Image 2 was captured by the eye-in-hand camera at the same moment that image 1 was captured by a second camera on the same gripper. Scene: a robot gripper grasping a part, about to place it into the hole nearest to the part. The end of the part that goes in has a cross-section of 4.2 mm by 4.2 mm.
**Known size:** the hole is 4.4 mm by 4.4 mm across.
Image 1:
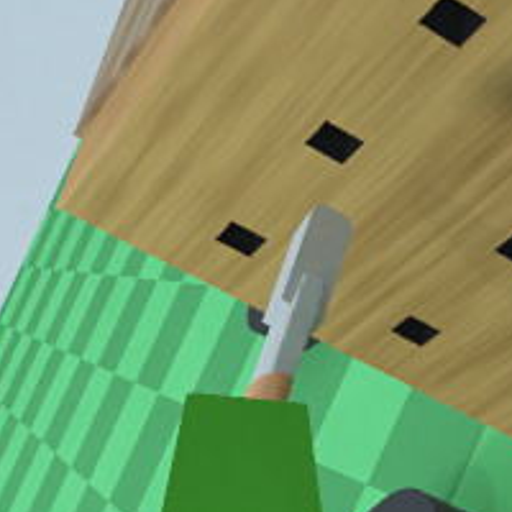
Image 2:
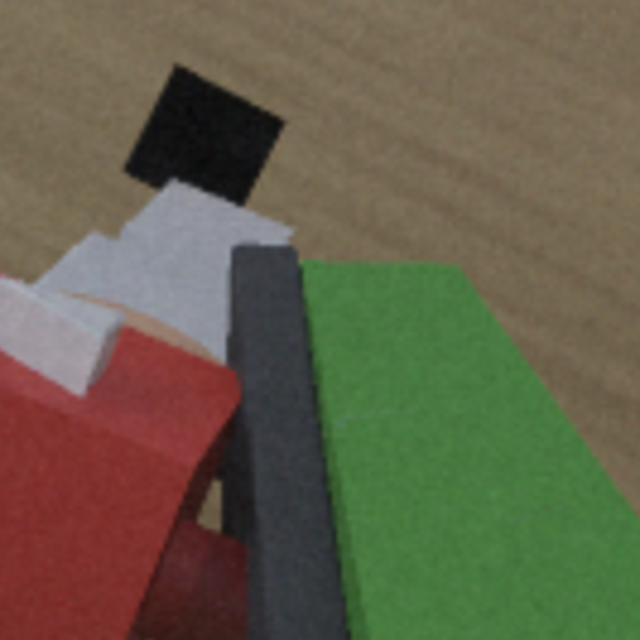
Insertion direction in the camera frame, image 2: [0.24, -0.15, 0.96]
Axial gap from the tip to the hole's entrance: 11 mm
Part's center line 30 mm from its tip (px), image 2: (70, 426)
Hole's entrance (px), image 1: (334, 142)

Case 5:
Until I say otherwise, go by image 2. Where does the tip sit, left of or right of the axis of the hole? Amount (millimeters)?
Right, 3 mm

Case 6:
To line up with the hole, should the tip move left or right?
Left
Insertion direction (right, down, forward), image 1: [0.19, -0.86, 0.48]
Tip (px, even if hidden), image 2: (217, 256)

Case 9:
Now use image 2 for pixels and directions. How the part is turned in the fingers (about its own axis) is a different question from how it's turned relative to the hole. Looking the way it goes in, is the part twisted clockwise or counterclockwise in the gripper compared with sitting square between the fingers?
It's twisted clockwise in the gripper.

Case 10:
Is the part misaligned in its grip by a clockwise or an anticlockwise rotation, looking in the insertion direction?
Clockwise
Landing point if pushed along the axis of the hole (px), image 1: (352, 128)

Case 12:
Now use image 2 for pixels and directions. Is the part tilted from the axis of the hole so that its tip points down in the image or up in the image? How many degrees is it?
Down, 3°
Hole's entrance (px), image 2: (203, 146)
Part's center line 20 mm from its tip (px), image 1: (270, 385)
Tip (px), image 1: (329, 216)
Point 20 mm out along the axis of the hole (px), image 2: (81, 260)
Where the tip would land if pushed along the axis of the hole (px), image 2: (275, 193)

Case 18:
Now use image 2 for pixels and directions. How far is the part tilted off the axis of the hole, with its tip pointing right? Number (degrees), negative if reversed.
-3

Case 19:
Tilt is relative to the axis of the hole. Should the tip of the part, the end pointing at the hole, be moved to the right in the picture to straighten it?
Yes

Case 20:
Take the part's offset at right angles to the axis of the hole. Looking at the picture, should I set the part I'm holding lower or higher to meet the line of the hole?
higher

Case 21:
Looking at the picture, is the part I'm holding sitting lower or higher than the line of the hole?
lower
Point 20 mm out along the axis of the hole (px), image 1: (290, 306)

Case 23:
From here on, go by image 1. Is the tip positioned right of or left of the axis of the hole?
Right

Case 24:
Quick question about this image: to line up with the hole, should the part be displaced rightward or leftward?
It should be displaced leftward.
